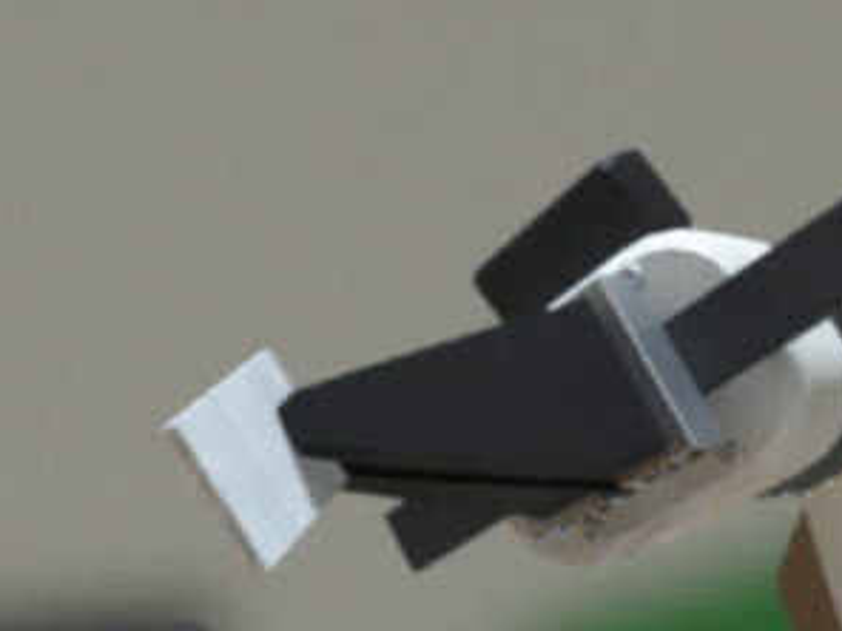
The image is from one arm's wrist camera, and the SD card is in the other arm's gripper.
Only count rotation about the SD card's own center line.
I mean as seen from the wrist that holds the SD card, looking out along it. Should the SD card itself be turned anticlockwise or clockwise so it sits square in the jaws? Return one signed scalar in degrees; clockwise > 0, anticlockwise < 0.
+9.3
